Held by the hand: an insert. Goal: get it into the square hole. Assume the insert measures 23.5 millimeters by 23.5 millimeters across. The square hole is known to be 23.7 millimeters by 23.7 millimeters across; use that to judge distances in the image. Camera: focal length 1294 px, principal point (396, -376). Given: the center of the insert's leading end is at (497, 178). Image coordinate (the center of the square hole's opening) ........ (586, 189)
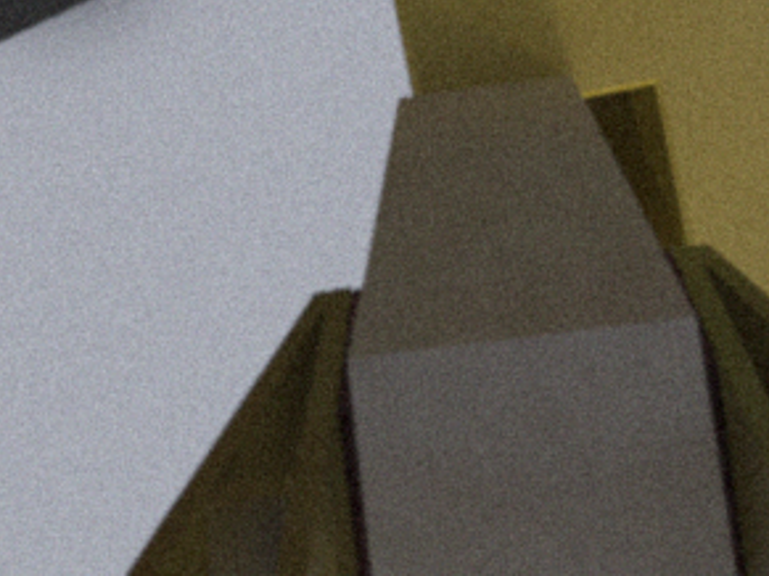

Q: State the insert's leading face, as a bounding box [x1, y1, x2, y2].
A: [398, 75, 598, 282]
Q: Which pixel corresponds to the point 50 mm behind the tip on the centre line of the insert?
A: (516, 314)
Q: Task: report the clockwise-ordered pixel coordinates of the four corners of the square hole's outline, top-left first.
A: (482, 119), (656, 86), (691, 260), (517, 293)
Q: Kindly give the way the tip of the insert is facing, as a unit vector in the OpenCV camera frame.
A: [0.04, 0.16, 0.99]
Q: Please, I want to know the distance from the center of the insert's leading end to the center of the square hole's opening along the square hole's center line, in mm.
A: 2.0 mm
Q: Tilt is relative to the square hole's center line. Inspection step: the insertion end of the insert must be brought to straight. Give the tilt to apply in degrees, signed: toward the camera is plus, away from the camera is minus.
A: 9°
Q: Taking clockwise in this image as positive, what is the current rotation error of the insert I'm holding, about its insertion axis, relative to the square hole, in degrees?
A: +4°
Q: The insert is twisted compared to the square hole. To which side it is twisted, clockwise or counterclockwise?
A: Clockwise
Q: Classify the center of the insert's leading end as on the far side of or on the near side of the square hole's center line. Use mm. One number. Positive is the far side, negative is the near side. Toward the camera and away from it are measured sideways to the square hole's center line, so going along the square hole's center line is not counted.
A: -4.7
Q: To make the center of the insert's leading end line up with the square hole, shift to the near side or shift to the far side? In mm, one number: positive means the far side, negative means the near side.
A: +4.7
